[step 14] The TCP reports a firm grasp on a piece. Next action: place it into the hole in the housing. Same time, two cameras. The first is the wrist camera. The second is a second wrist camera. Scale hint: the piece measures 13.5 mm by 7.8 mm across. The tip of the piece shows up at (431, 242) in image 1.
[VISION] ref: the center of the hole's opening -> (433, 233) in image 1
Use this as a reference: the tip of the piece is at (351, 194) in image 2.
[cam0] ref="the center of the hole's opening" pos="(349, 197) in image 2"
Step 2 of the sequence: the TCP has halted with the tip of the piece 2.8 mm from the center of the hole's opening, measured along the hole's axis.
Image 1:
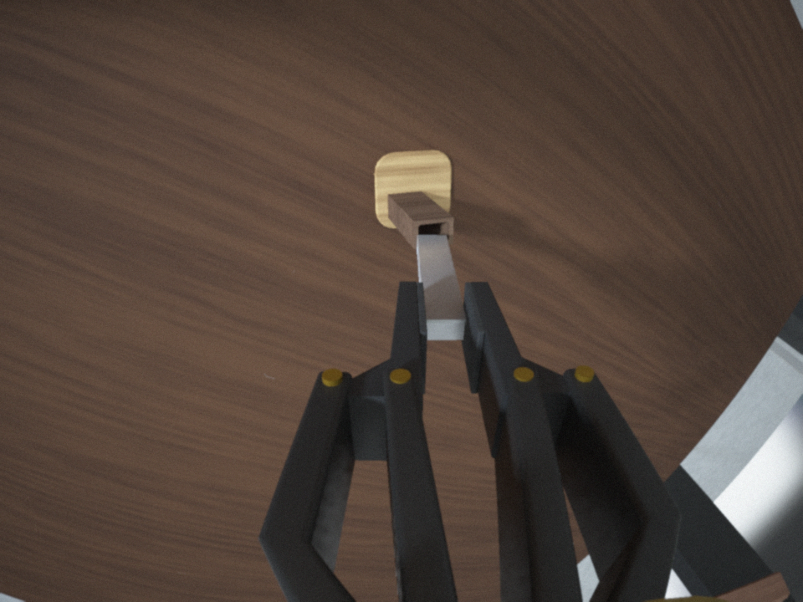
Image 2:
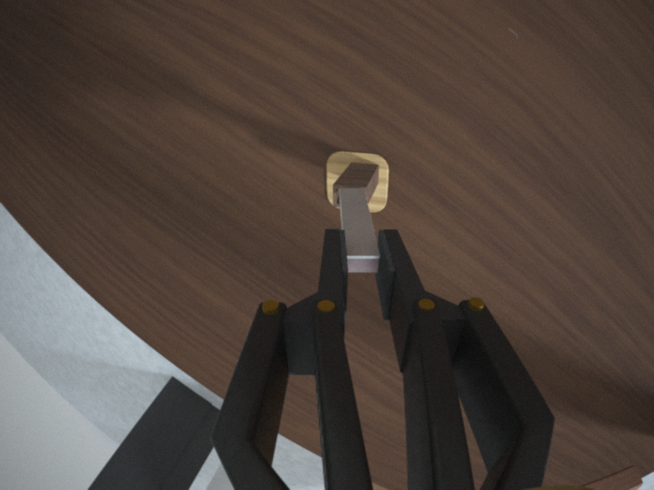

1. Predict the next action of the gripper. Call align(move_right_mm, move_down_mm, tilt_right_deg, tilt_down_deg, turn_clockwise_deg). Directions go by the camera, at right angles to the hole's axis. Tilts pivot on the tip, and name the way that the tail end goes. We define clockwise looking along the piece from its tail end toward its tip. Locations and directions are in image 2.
align(-2.1, 3.3, -17, 0, -1)
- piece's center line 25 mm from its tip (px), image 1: (435, 265)
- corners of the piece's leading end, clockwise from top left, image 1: (418, 235), (445, 235), (444, 249), (417, 249)
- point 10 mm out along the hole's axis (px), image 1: (441, 240)
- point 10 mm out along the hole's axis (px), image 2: (344, 203)
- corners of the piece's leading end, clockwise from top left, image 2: (340, 188), (362, 188), (362, 199), (340, 199)
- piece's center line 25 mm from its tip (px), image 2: (354, 212)
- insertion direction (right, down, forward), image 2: [0.29, -0.48, 0.83]
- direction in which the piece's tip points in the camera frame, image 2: [0.00, -0.50, 0.87]
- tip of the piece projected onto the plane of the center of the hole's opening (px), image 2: (352, 192)
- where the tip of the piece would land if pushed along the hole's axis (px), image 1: (429, 240)
